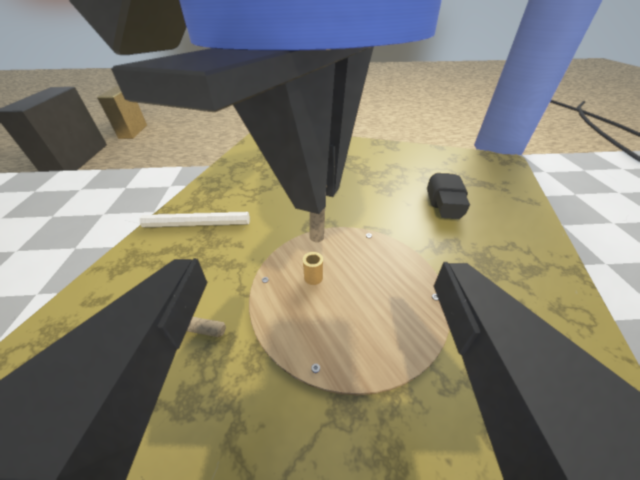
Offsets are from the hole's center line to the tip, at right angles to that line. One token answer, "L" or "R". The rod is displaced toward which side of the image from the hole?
R
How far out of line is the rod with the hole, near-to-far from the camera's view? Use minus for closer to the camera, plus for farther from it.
-1.4 mm
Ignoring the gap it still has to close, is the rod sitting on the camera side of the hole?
Yes
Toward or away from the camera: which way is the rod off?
Toward the camera
